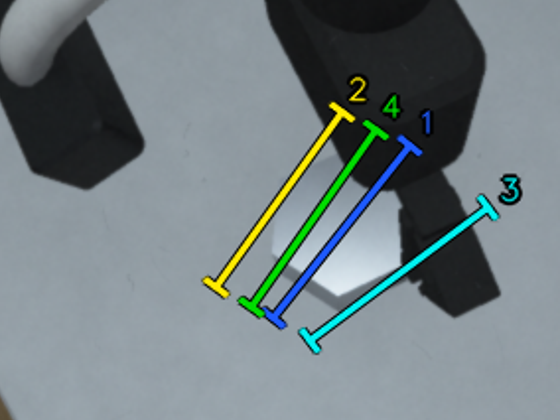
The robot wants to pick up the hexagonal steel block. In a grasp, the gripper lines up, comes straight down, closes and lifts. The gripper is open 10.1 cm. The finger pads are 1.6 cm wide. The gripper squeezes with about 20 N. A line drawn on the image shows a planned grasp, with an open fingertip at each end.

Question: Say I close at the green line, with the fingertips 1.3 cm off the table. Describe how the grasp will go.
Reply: It's held firmly, and lifts cleanly.
